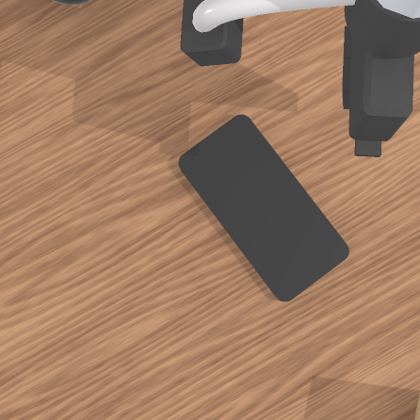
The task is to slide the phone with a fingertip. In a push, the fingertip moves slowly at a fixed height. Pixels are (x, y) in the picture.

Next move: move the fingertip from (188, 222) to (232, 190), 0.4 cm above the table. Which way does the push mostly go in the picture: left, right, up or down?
right

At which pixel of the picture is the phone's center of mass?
(262, 207)

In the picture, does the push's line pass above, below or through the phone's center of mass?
Above it

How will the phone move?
It slides, and turns clockwise by about 20° (seen from above).
